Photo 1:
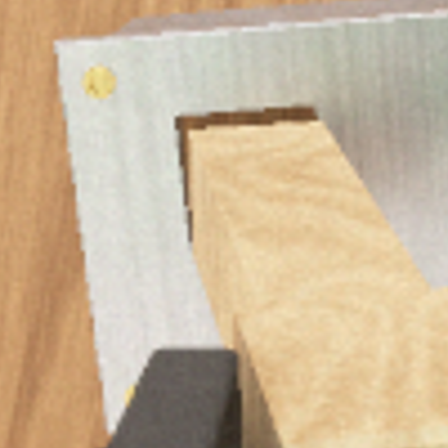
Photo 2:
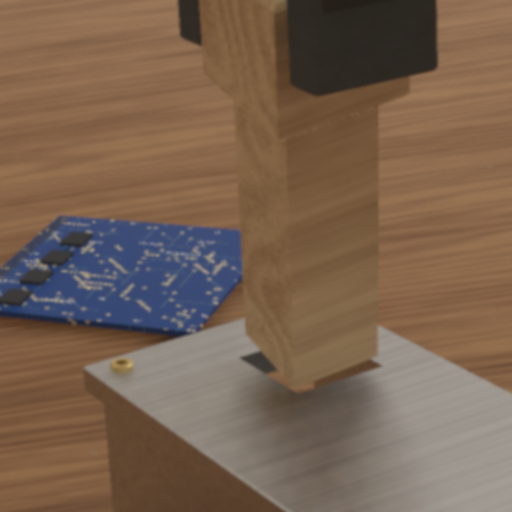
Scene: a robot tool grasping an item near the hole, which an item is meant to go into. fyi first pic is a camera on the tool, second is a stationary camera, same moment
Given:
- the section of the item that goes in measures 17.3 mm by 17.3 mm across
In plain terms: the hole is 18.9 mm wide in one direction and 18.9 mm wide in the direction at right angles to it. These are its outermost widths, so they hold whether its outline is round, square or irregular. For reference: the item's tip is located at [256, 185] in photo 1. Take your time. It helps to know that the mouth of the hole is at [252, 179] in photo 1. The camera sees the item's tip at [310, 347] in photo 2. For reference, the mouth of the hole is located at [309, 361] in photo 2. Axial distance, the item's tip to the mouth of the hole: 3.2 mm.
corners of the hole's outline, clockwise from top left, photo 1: [174, 115], [315, 104], [329, 241], [190, 252]
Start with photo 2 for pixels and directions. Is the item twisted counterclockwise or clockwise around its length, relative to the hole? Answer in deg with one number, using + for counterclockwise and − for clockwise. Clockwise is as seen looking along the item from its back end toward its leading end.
-5
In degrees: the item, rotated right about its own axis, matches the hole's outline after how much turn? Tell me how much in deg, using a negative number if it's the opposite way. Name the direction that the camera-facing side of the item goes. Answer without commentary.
5
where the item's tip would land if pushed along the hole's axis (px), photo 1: [258, 180]
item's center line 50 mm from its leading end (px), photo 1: [339, 362]
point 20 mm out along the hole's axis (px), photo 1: [236, 217]
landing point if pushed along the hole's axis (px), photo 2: [311, 363]
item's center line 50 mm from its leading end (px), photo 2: [305, 130]
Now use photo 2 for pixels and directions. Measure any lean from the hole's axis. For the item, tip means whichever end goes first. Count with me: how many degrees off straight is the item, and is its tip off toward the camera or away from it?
17 degrees, away from the camera.
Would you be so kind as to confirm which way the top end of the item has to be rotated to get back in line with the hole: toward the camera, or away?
Away
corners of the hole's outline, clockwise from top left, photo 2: [238, 357], [320, 332], [383, 366], [298, 393]
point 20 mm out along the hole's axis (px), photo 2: [305, 263]
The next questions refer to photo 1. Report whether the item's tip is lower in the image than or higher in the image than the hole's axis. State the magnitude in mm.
0 mm
